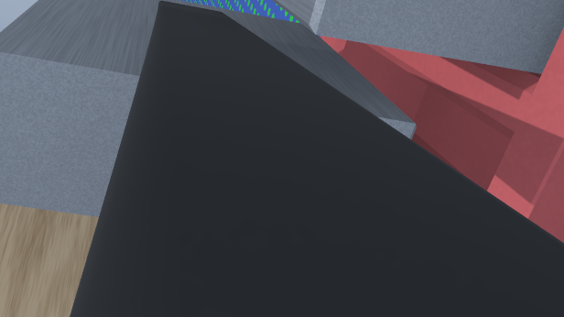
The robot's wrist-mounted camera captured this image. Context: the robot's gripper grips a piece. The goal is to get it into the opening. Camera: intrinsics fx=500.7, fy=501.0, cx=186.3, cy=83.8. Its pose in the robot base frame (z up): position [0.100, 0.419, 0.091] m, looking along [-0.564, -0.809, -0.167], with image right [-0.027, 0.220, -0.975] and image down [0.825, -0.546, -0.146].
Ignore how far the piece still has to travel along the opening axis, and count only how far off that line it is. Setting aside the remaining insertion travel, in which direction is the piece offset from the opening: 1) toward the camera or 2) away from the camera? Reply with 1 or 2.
1

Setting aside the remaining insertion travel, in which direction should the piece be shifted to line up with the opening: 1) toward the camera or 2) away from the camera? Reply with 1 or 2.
2

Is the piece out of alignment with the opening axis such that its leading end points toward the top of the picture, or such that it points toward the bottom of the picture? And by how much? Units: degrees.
1° down

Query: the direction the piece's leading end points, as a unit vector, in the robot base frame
[0.05, 0.03, -1.00]

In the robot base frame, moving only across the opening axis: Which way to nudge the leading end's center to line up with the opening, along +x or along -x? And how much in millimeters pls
0.4 mm -x

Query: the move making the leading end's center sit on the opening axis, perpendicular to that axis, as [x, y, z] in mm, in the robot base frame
[-0.4, -1.6, 0.0]

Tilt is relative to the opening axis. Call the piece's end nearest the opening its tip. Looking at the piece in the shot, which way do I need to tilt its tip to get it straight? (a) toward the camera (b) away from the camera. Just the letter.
b

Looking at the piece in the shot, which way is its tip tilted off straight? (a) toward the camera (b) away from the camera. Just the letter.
a

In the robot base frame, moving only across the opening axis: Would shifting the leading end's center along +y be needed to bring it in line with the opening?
No

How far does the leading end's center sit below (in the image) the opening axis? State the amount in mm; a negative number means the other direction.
-0.6

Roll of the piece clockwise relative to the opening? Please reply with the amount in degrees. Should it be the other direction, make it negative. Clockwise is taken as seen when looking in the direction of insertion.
0

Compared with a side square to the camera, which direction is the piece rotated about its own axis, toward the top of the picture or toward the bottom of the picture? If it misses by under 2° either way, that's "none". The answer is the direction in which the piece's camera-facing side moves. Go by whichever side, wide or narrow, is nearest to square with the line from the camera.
Down
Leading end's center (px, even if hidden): (332, 113)
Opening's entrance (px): (379, 123)
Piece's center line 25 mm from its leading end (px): (211, 92)
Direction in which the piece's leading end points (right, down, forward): [0.98, 0.17, 0.11]
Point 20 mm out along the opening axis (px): (288, 110)
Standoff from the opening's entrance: 11.4 mm
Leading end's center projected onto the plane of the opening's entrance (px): (384, 121)
